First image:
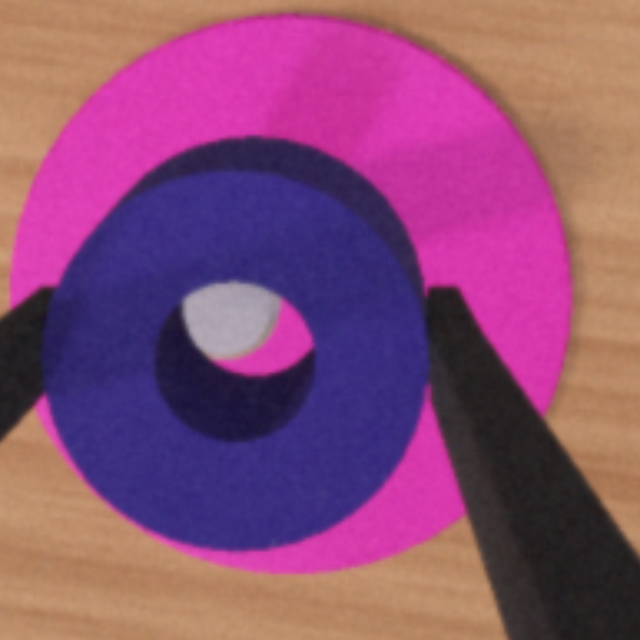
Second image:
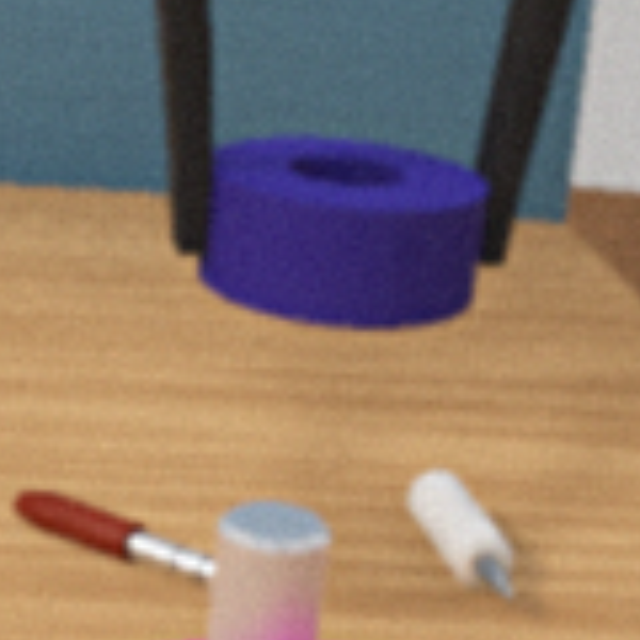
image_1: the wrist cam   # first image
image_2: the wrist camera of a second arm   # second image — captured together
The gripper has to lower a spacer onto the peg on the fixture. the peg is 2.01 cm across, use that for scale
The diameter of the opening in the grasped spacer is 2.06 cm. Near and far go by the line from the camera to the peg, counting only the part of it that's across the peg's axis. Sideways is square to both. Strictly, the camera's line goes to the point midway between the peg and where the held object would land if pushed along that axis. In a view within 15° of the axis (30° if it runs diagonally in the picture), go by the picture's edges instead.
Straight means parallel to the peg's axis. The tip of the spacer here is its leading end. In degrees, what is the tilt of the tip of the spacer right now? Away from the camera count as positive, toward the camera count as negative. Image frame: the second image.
+2°
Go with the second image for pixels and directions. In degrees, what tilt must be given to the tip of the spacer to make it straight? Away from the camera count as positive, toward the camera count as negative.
-2°
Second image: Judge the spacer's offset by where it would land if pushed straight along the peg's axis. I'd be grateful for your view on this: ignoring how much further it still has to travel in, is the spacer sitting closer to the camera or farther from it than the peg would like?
farther
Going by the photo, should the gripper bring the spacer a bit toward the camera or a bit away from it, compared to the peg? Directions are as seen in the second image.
A bit toward the camera, 15.8 mm.
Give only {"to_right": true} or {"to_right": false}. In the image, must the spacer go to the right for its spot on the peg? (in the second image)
{"to_right": false}
